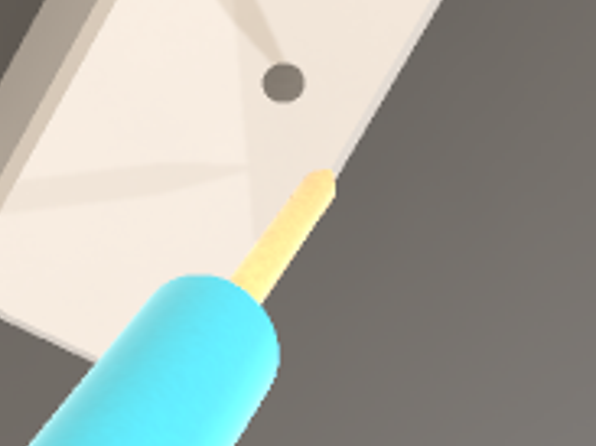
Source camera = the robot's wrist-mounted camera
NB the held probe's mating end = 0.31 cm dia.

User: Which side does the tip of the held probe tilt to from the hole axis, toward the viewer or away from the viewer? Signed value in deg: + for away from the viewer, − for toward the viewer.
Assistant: 10
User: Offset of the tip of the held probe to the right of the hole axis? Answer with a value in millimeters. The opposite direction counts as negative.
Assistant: 2.3
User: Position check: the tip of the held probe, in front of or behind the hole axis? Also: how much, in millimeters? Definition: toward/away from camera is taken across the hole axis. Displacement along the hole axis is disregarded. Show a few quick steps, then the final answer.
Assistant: Tip at (330, 171), hole at (283, 83)
Gap along the axis ≈ 4.2 mm
Pushed straight in, it lands at (325, 152)
Its miss has a component of 76.7 px away from the viewer
Scale that way ≈ 9.96 px/mm
Offset = 76.7 / 9.96 = 7.7 mm
Answer: 7.7 mm behind
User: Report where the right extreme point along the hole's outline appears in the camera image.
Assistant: (304, 78)
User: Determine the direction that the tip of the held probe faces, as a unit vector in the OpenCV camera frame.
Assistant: [0.33, -0.13, 0.94]
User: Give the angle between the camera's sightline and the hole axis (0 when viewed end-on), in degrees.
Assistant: 23
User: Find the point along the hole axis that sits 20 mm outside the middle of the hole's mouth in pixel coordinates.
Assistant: (303, 174)
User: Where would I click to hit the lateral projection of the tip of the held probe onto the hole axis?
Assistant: (287, 100)
